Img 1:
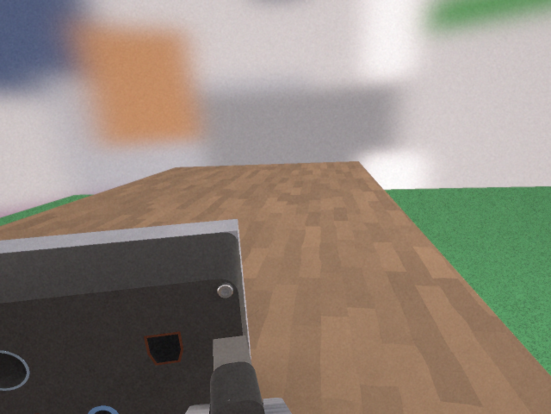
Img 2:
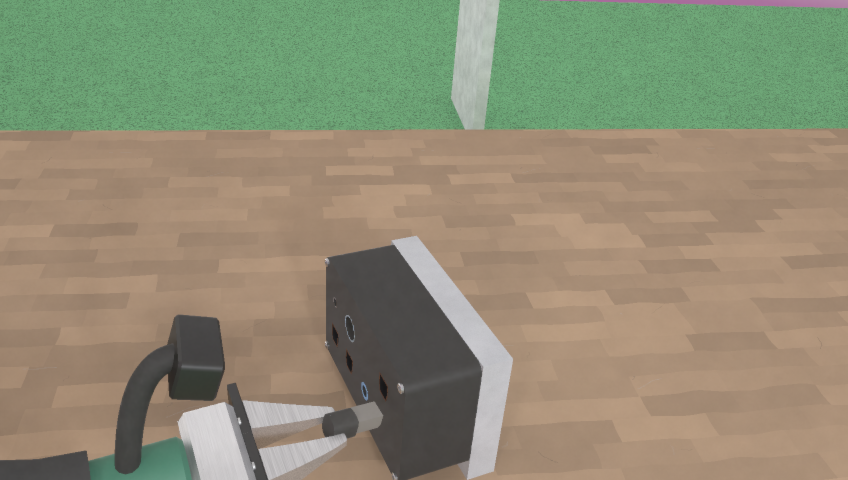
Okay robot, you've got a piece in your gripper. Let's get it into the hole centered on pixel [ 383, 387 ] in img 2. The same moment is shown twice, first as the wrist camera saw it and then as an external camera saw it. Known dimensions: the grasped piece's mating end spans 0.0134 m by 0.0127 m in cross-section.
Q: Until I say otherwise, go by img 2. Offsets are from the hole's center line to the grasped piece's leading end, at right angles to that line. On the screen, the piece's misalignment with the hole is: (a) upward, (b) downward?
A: (b) downward
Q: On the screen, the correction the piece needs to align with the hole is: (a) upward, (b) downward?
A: (a) upward
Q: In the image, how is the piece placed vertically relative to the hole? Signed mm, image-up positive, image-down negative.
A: -16.5 mm
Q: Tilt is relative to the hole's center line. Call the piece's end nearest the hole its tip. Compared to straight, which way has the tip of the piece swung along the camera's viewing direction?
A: Away from the camera
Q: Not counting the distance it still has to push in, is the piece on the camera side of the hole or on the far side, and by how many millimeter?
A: On the camera side, 26.7 mm.
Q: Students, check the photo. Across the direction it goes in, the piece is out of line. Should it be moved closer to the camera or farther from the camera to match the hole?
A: Farther
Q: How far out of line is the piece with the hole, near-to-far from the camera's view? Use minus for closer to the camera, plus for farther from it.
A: -26.7 mm
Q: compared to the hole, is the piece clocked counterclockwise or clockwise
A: clockwise
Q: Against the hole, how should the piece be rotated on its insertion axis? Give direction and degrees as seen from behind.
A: Anticlockwise 5°
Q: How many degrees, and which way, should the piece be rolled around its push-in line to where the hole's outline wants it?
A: 5° counterclockwise.
